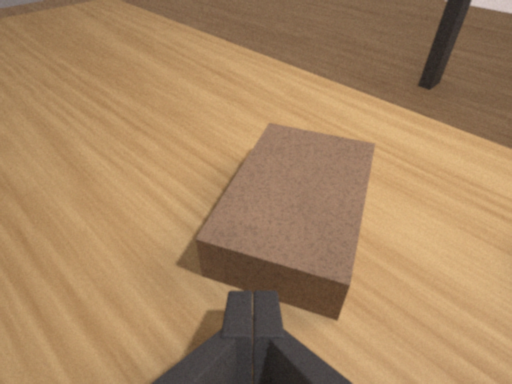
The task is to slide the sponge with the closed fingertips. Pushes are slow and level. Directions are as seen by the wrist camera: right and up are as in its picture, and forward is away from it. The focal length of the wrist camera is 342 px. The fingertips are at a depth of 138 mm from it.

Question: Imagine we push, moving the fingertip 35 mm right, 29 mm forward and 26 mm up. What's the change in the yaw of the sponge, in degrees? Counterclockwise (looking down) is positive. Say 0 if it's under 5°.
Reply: 22

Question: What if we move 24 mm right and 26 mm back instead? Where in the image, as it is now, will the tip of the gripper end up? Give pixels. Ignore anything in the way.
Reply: (326, 347)

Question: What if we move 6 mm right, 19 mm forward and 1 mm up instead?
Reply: (266, 300)

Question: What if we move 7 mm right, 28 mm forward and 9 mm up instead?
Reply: (267, 278)

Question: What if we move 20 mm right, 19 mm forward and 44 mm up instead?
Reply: (296, 207)

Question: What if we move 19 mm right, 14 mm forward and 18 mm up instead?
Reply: (296, 265)
